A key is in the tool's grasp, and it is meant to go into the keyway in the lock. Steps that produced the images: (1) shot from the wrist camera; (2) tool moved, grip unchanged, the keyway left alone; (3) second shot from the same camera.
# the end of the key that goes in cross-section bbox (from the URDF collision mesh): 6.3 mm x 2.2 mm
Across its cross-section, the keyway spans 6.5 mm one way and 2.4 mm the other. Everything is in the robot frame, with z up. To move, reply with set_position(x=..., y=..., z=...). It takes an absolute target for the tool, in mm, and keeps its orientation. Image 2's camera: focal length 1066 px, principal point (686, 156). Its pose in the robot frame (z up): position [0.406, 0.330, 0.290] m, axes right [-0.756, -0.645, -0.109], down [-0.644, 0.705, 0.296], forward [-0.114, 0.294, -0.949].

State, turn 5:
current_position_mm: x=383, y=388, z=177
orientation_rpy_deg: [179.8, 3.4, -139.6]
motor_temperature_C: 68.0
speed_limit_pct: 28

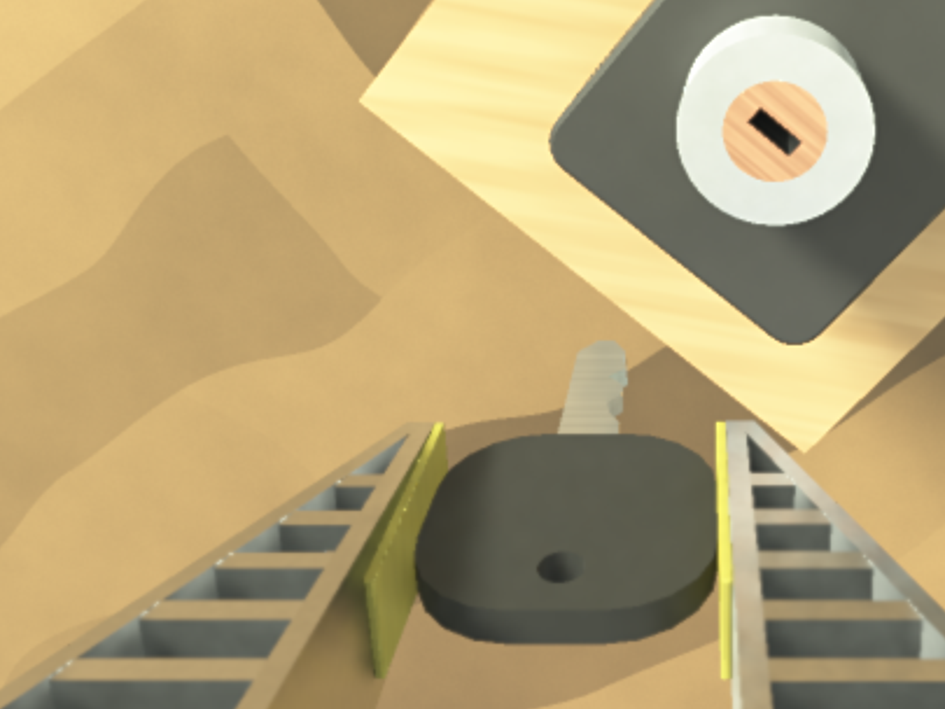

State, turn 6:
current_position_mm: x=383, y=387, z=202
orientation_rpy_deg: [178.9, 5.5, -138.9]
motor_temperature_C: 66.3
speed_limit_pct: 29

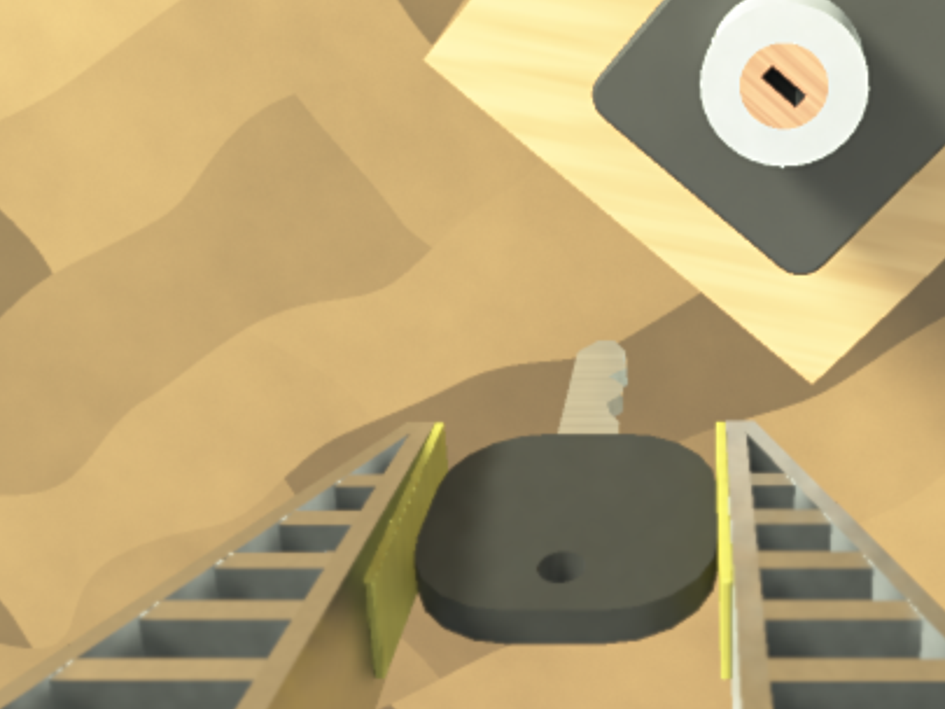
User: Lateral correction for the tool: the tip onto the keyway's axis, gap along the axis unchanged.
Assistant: set_position(x=385, y=354, z=202)
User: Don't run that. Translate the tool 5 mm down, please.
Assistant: set_position(x=383, y=387, z=197)
